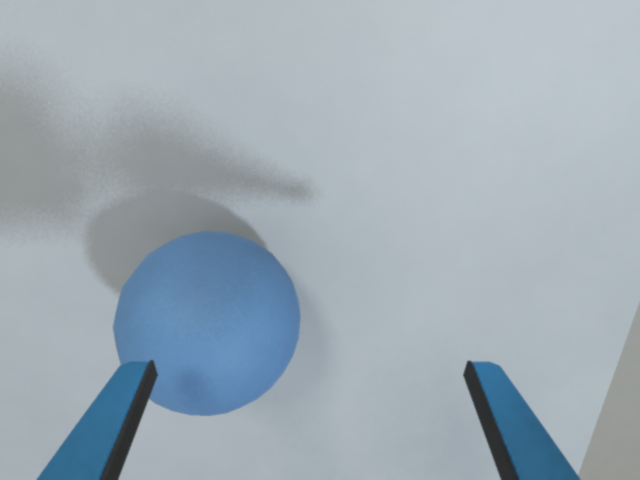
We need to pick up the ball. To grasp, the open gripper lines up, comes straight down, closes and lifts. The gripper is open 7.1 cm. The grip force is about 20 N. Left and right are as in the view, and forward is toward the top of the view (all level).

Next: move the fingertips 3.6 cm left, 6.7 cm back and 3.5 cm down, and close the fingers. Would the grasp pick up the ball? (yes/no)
no
